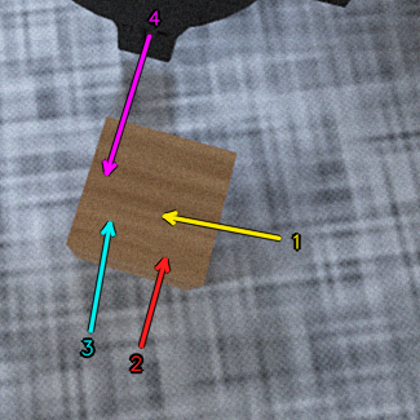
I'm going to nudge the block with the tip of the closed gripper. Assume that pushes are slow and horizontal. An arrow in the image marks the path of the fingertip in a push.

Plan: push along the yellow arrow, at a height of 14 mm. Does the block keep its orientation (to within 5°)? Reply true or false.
true
